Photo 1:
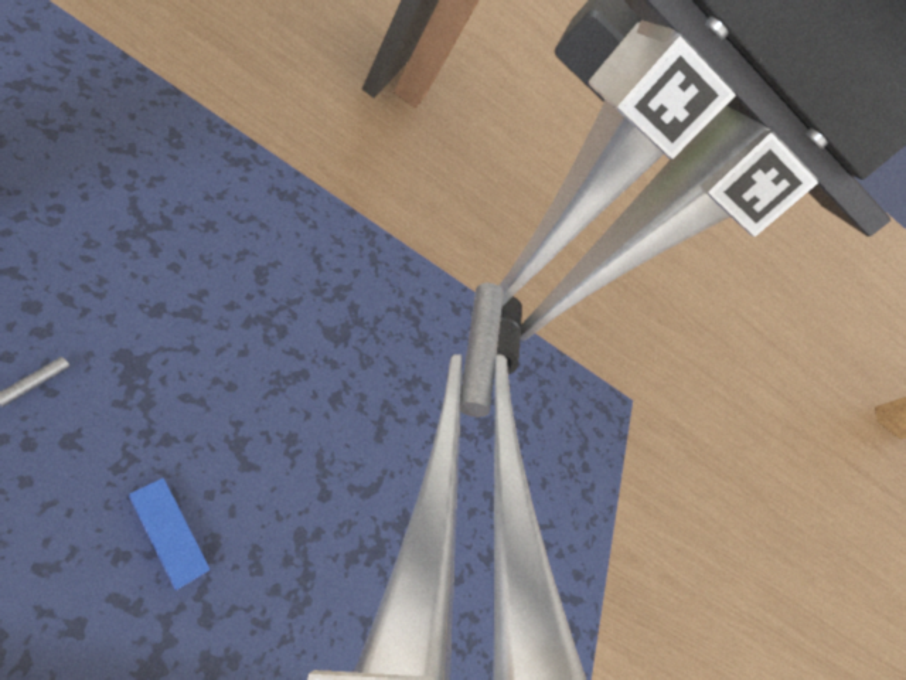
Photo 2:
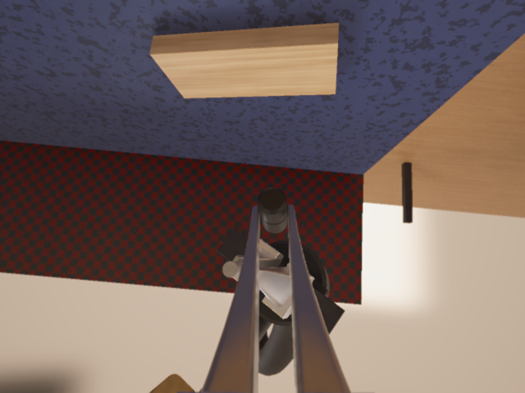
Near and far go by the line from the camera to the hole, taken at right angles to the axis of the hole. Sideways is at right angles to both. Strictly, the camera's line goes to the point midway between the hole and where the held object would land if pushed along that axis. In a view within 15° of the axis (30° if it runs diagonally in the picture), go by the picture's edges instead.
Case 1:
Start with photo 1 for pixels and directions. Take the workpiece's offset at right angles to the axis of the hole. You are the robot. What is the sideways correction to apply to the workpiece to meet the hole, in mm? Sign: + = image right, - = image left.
+4.5 mm
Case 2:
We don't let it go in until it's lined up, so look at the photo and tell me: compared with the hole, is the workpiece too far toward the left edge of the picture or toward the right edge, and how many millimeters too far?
Toward the left edge, 4.5 mm
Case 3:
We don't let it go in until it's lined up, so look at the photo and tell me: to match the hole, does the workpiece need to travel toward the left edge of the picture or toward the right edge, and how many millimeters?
Toward the right edge, 4.5 mm
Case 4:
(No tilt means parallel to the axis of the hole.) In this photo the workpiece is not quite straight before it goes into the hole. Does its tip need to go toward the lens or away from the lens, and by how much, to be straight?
Away from the lens, 12°
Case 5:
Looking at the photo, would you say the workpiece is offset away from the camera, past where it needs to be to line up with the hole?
No
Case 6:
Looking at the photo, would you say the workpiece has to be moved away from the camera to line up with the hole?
Yes
